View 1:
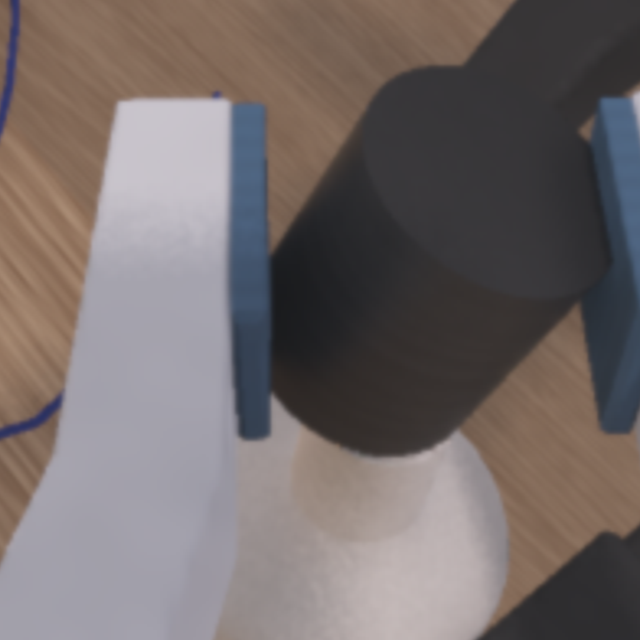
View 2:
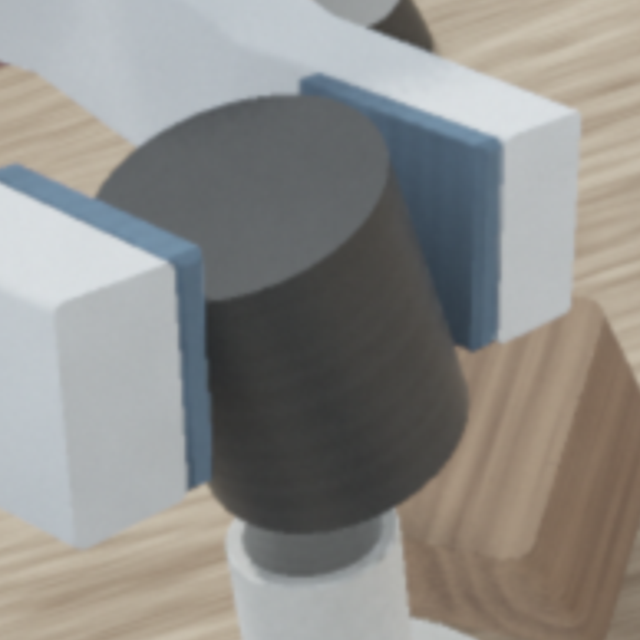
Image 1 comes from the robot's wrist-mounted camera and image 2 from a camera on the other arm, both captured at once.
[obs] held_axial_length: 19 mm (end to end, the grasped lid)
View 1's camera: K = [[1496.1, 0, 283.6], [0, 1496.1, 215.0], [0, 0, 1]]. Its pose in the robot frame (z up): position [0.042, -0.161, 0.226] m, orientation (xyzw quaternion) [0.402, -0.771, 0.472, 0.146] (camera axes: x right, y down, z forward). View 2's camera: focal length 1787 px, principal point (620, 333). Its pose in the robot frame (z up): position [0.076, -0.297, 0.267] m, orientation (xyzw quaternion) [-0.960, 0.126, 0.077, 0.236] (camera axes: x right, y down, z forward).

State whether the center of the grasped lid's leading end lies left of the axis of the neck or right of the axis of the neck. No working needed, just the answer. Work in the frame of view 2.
right
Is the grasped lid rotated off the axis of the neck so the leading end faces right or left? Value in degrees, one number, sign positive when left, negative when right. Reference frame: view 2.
-11
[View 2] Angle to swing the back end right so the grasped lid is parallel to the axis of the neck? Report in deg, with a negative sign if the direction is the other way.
11
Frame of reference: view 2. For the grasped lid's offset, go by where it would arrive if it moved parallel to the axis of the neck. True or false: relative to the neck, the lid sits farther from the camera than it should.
True
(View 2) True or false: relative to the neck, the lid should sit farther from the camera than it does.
False
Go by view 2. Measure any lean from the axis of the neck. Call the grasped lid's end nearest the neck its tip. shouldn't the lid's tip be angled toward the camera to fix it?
yes
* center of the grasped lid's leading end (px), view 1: (360, 346)
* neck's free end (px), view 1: (386, 397)
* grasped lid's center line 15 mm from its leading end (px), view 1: (461, 218)
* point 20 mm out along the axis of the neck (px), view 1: (444, 226)
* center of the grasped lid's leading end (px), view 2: (336, 428)
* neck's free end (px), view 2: (312, 530)
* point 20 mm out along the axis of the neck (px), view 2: (273, 254)
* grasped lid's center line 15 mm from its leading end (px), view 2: (260, 249)
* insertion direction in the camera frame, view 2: [0.02, 0.84, 0.55]
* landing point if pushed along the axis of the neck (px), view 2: (346, 508)
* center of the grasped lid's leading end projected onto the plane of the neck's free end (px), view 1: (346, 394)
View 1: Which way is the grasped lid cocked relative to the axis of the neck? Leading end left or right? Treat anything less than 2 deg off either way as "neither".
left
